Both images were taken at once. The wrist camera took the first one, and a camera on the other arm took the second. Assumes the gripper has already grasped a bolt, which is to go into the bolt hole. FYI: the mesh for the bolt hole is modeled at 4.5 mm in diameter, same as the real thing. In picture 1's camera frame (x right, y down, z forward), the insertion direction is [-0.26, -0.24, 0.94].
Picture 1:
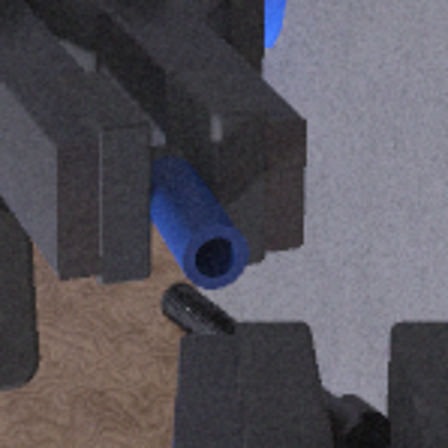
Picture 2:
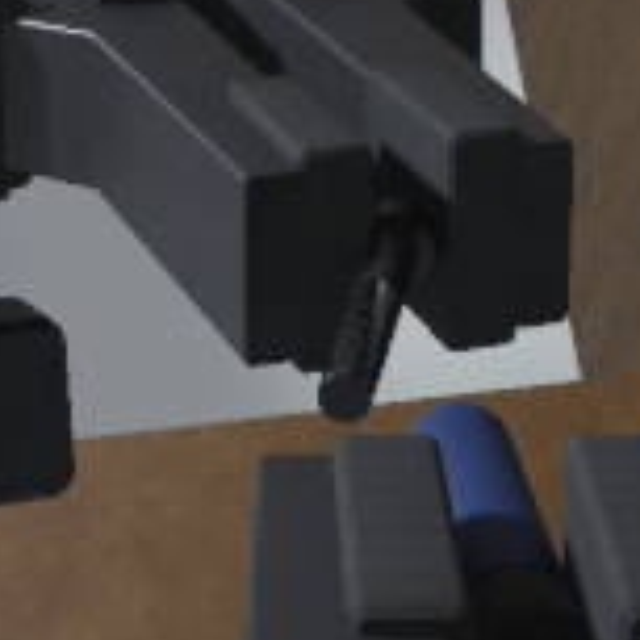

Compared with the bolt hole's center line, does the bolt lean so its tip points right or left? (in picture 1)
Left
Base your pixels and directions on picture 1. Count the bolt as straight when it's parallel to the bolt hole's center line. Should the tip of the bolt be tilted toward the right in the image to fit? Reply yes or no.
yes
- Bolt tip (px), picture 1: [176, 299]
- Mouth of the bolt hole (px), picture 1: [215, 257]
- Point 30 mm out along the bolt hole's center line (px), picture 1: [313, 403]
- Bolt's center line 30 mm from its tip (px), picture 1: [361, 445]
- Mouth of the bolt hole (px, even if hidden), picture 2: [458, 453]
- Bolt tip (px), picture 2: [343, 398]
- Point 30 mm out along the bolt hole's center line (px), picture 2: [396, 269]
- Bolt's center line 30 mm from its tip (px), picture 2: [401, 234]
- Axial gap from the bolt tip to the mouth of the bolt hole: 9 mm
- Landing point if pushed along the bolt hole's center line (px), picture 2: [358, 460]
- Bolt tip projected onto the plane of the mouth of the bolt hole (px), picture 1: [154, 261]
